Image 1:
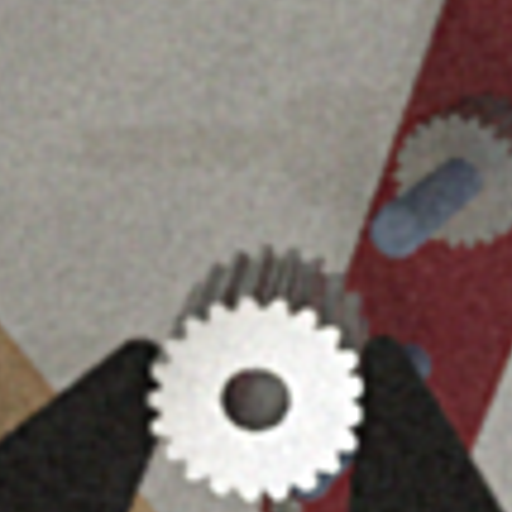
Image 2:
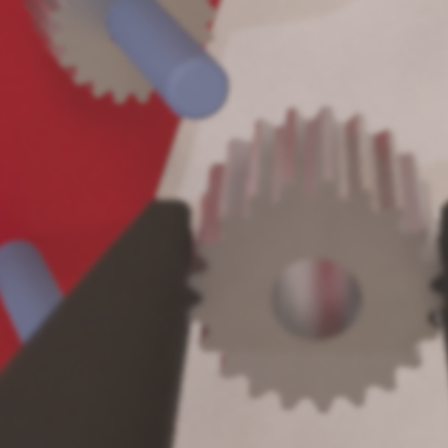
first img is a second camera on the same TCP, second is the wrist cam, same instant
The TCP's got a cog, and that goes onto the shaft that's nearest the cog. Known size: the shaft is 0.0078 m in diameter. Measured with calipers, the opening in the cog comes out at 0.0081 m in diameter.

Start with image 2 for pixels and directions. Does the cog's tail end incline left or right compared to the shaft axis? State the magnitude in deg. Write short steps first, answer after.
Leading end at [316, 214]
10 mm back along its center line: [316, 256]
If it were straight, that would be at [352, 254]
The difference has a component of 34.5 px left
At about 10.19 px/mm, that's 34.5 / 10.19 = 3.4 mm
Its tail end leans asin(3.4 / 10) = 20° that way, so its leading end points right
Answer: Left, 20°
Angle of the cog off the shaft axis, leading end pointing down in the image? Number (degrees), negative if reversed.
0
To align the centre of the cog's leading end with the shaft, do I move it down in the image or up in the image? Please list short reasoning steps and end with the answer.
Leading end at [316, 214], shaft at [200, 91]
Gap along the axis ≈ 41.6 mm
Pushed straight on, it lands at [196, 86]
Its miss has a component of 5.0 px up in the image
Scale that way ≈ 8.03 px/mm
Offset = 5.0 / 8.03 = 0.6 mm
Answer: Down
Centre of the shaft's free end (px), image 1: [393, 232]
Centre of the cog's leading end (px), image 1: [273, 335]
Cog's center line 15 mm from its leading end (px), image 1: [260, 384]
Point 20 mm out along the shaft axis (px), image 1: [339, 274]
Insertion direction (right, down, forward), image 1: [0.30, -0.19, 0.93]
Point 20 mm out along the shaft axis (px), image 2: [252, 147]
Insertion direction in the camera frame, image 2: [-0.34, -0.37, 0.87]
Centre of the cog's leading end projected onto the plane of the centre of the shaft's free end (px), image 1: [396, 237]
